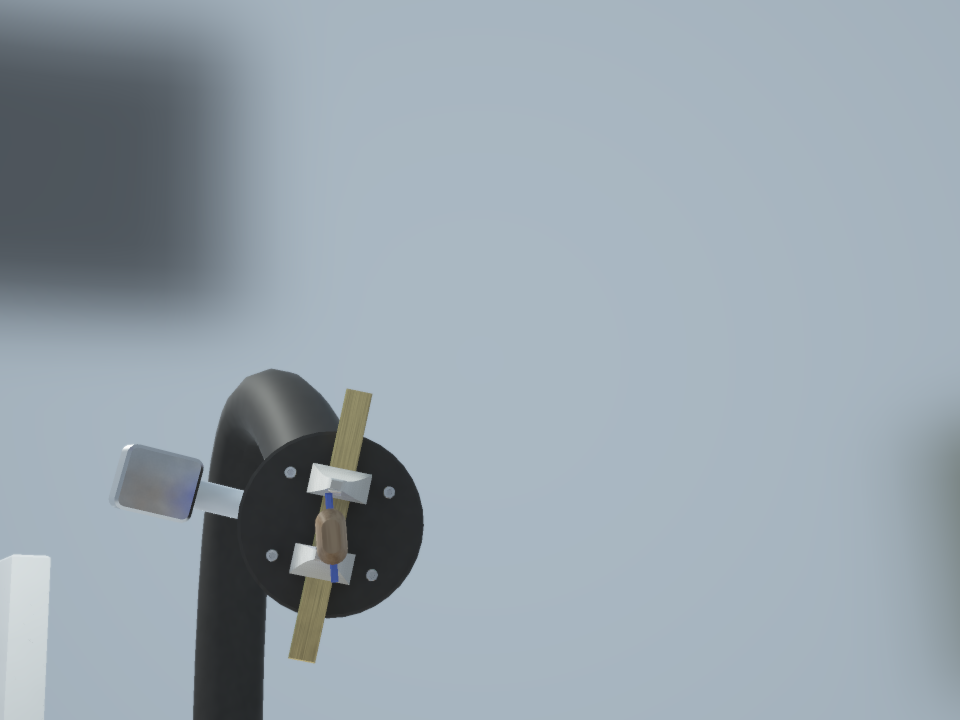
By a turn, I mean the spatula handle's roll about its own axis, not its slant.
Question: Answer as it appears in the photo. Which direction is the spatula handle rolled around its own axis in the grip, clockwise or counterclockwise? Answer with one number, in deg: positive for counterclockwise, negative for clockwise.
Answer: 16
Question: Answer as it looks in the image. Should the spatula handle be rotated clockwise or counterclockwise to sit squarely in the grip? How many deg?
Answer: Clockwise, 16°
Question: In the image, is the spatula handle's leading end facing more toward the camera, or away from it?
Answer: Toward
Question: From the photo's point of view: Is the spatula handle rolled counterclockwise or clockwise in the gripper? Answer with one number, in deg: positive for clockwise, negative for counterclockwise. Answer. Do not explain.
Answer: -16
